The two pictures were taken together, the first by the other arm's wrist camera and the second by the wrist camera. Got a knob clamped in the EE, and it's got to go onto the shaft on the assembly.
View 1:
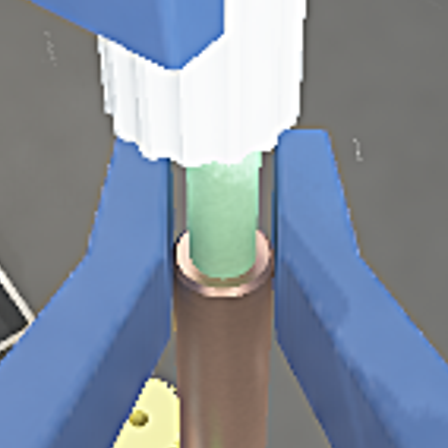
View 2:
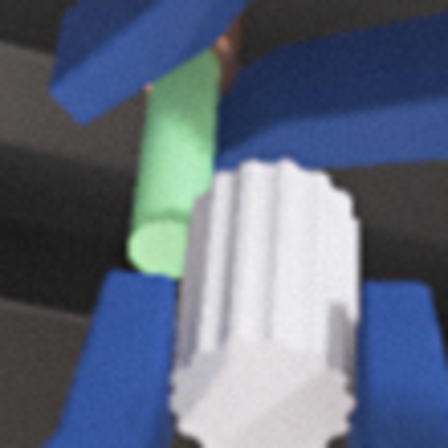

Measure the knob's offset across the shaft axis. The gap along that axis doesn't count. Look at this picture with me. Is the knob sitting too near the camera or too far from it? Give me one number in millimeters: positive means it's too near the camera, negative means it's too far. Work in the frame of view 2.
+6 mm
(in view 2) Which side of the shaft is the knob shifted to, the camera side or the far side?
The camera side, 6 mm.
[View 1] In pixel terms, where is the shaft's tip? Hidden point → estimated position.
(223, 35)
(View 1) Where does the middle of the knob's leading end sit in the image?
(202, 101)
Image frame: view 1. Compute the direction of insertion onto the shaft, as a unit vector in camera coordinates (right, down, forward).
[0.00, 0.69, 0.73]
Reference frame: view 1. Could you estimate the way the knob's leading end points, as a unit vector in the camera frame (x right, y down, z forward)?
[0.01, 0.71, 0.71]
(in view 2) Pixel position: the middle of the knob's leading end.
(271, 226)
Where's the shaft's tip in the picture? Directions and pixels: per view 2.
(167, 250)
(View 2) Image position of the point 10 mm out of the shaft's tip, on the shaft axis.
(158, 328)
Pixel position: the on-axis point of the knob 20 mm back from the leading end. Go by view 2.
(261, 398)
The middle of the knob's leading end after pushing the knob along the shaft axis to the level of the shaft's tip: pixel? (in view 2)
(272, 210)
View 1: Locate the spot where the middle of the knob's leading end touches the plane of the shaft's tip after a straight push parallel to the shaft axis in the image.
(203, 121)
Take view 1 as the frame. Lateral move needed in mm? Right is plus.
2 mm
